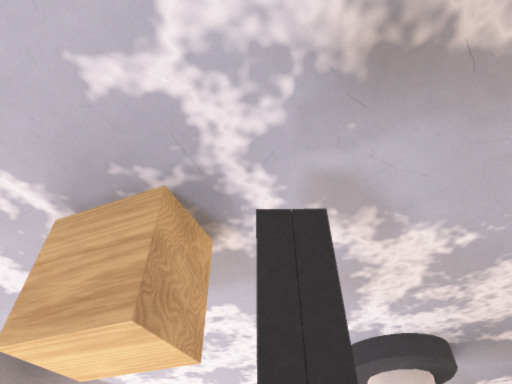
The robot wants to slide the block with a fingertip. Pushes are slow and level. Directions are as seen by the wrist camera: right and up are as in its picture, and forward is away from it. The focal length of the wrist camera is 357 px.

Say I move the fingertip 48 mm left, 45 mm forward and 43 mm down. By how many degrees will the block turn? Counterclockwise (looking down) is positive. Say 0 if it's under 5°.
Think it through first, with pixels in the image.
The push goes from (289, 228) to (171, 314).
In the image, it goes mostly left.
The center of mass is at (121, 285). Projected to the push's height, it's at (116, 304).
The push's line passes below the center of mass.
Pushing left, below the center of mass, turns it clockwise.
Answer: -31

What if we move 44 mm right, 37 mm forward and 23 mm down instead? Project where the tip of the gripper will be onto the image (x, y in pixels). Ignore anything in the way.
(384, 274)

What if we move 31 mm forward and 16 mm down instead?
(282, 260)

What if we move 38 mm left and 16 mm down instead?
(168, 280)

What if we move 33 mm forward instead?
(281, 220)

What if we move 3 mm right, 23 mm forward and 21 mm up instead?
(291, 168)

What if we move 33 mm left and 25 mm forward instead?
(197, 222)
